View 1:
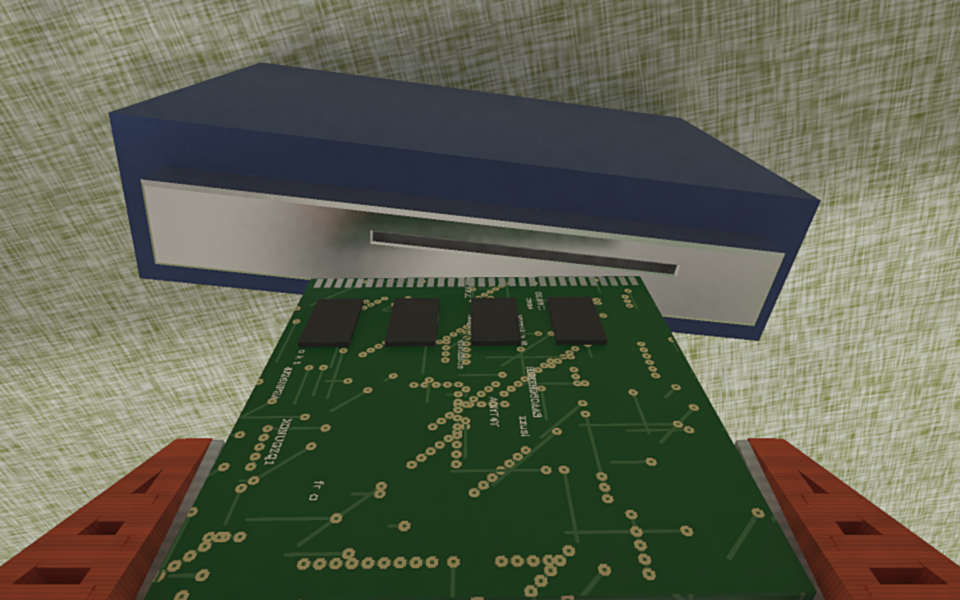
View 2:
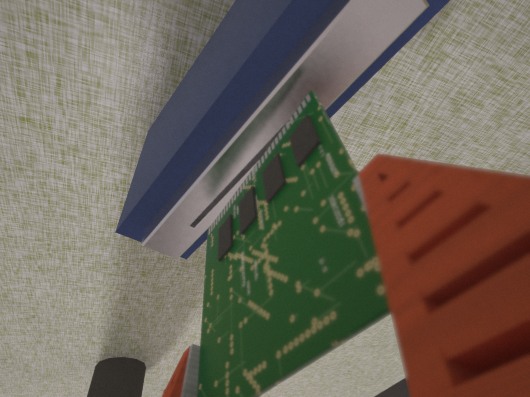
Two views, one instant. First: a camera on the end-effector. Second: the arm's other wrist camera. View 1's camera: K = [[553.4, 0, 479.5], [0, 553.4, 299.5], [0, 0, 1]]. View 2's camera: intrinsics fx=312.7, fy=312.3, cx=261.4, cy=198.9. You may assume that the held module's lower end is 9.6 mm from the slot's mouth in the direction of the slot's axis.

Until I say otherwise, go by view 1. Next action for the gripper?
Roll the held module 7 degrees clockwise, as seen from its back end. Shift the held module 11.3 mm right. Then push it straight in.
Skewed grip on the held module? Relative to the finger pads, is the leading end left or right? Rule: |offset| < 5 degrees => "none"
none
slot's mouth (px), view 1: [527, 254]
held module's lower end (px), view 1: [476, 280]
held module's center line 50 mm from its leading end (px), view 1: [479, 473]
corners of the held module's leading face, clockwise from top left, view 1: [317, 277], [633, 275], [632, 282], [318, 284]
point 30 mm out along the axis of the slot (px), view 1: [544, 327]
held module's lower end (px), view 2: [253, 171]
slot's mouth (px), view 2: [238, 178]
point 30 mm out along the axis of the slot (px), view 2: [243, 237]
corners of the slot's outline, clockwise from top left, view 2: [294, 114], [299, 118], [194, 227], [190, 225]
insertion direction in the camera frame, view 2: [-0.11, -0.67, 0.74]
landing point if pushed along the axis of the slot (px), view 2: [250, 155]
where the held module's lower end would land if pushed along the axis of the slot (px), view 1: [475, 260]
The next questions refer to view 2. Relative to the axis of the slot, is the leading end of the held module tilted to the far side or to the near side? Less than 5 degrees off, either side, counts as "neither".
neither
